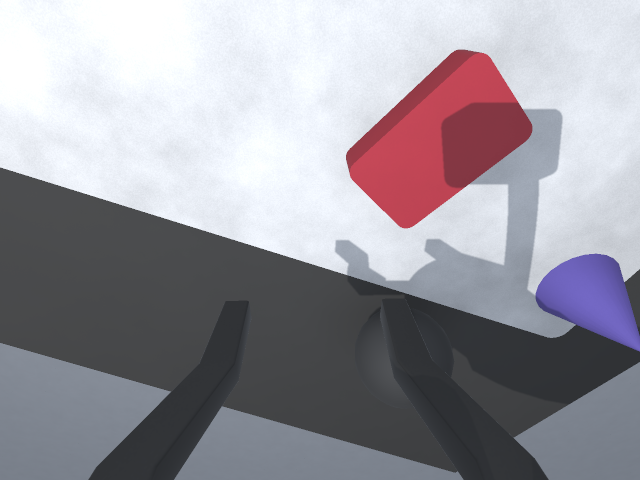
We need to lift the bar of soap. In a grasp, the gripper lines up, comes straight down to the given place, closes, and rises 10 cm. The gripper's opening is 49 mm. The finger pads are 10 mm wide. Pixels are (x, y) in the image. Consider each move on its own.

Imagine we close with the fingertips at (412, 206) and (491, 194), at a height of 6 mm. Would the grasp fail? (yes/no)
yes

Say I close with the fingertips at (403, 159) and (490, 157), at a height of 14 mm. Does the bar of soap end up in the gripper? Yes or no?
No
